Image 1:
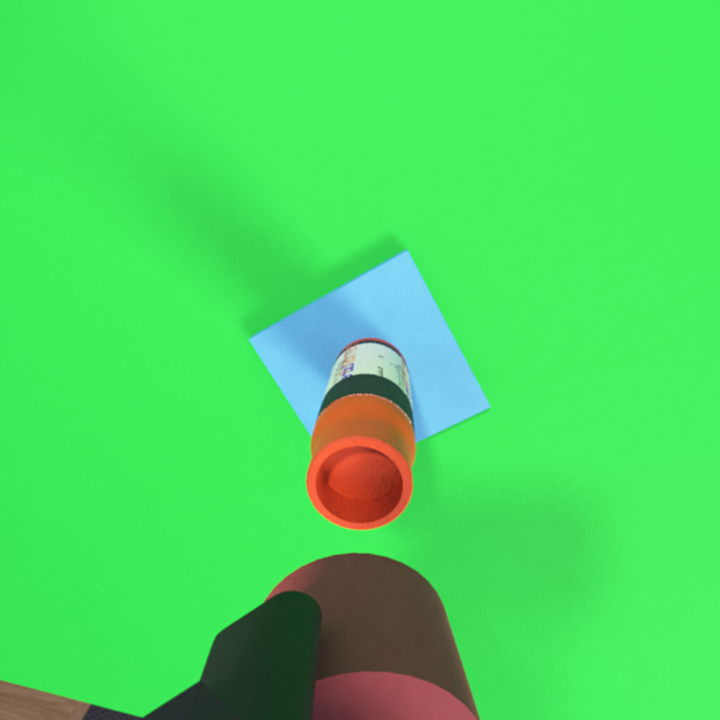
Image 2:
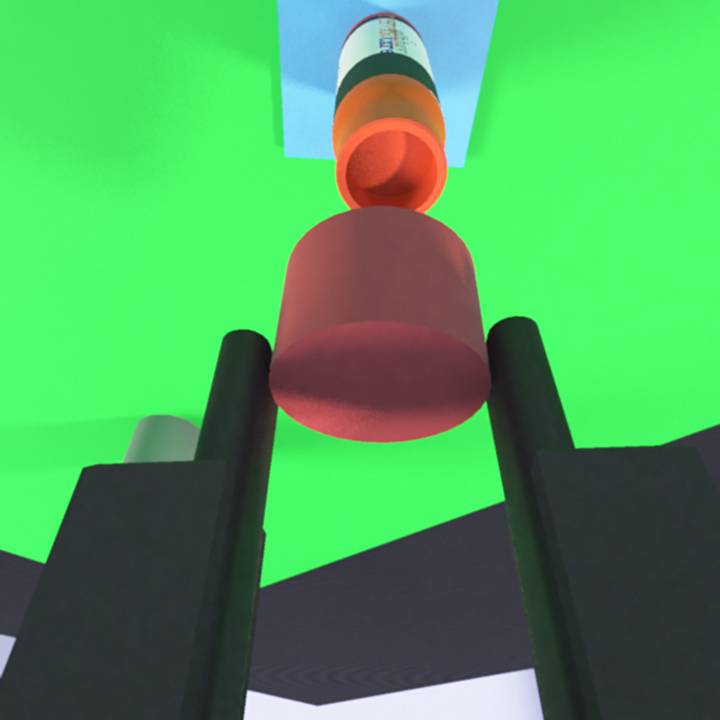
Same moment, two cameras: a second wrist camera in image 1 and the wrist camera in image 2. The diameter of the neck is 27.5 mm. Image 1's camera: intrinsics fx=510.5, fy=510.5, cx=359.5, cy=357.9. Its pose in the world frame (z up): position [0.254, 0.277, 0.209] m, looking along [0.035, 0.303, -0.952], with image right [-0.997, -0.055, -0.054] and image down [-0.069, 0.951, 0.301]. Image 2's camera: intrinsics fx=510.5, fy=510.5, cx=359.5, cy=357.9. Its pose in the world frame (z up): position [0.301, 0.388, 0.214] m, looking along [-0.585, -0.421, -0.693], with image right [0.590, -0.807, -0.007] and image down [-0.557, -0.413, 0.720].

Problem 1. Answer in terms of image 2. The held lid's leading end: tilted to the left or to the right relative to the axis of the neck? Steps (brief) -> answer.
Leading end at (379, 282)
20 mm back along its center line: (379, 371)
If it were straight, that would be at (382, 360)
The difference has a component of 4.2 px to the left
At about 6.28 px/mm, that's 4.2 / 6.28 = 0.7 mm
Its back end leans asin(0.7 / 20) = 2° that way, so its leading end points to the right
Answer: right
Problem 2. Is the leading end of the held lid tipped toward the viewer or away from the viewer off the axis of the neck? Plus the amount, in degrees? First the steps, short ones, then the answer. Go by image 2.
If it were straight, the held lid would be seen about 38° from end-on
It's seen about 45° from end-on
Its back end leans 45 - 38 = 7° away from the viewer, so its leading end points toward the viewer
Answer: 7 deg toward
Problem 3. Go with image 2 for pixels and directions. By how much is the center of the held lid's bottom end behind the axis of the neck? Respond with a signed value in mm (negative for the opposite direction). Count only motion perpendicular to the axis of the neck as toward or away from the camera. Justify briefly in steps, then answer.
Image 2: leading end at (379, 282), neck at (391, 176)
Image 1: leading end at (351, 636), neck at (359, 485)
Let g be the gap along the axis, d the offset away from image 2's camera, and s the offset to the right in image 2
s ≈ -3.6 mm
In image 2 it looks 18.2 mm out along the axis: 0.45 g + 0.89 d + 0.03 s = 18.2
In image 1 it looks 25.8 mm out along the axis: 0.53 g - 0.58 d - 0.62 s = 25.8
Solving: g = 43.1 mm, d = -1.2 mm
Answer: -1.2
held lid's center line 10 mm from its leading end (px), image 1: (355, 685)
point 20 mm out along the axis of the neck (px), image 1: (353, 535)
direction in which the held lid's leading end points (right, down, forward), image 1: [-0.07, -0.25, 0.97]
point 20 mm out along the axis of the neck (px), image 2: (394, 219)
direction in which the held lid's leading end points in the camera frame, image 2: [0.03, -0.81, 0.59]
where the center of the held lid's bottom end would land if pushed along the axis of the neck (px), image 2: (376, 172)
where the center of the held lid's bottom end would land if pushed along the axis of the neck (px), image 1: (363, 498)
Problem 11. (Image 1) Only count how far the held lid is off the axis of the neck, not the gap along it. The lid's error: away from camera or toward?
Away from the camera.
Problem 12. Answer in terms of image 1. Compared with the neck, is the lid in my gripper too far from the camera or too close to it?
It's too far from the camera.
